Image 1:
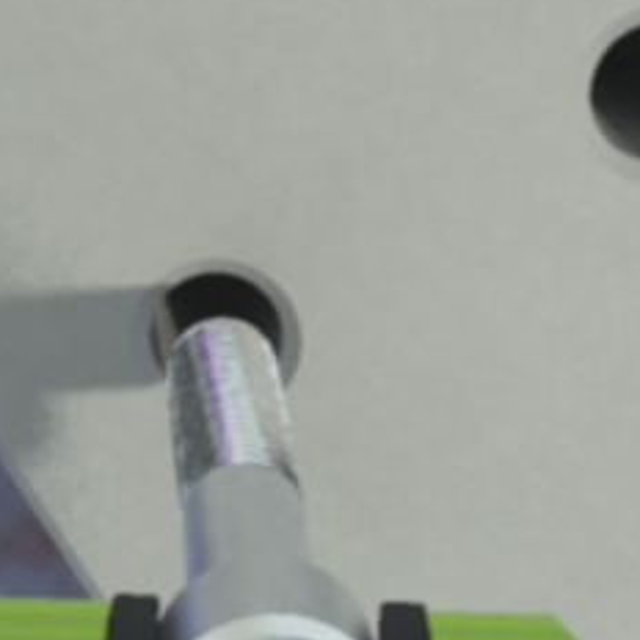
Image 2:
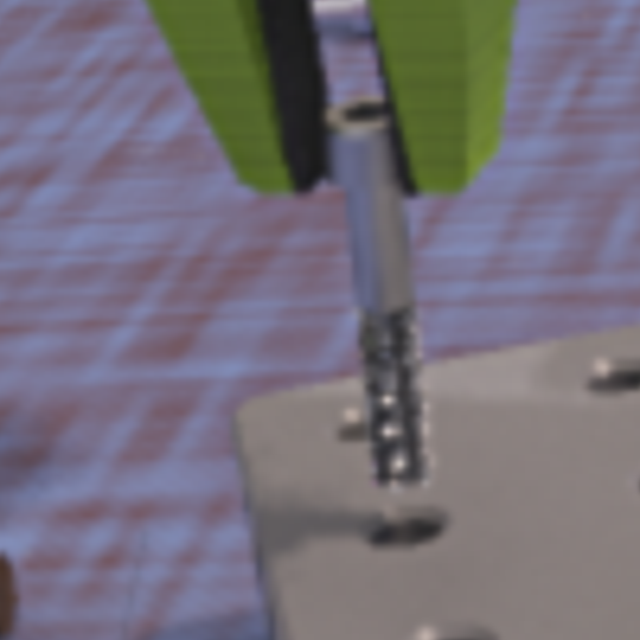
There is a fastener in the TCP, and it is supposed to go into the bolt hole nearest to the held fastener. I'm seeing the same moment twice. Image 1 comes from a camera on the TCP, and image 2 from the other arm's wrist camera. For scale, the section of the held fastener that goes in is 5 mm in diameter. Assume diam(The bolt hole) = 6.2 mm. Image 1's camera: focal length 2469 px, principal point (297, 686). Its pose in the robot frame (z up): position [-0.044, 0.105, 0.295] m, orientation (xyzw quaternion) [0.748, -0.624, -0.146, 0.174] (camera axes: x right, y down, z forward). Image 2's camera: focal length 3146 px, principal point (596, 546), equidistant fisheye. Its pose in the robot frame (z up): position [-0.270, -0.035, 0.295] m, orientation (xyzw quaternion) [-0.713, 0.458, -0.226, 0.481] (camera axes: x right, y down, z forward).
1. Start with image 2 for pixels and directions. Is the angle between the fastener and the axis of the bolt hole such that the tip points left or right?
left
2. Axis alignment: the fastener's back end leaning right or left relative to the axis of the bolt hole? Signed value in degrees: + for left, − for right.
-3
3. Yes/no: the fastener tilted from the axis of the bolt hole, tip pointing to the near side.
no
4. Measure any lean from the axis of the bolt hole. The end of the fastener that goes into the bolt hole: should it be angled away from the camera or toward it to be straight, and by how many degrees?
Toward the camera, 4°
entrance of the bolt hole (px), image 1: (215, 342)
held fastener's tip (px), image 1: (221, 368)
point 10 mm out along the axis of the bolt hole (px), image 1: (208, 417)
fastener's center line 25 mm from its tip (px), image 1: (258, 627)
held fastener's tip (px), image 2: (402, 476)
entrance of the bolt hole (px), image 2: (404, 526)
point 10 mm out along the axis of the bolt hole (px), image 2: (386, 415)
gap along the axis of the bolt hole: 4.4 mm
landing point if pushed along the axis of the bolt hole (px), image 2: (409, 525)
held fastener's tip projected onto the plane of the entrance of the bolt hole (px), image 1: (224, 337)
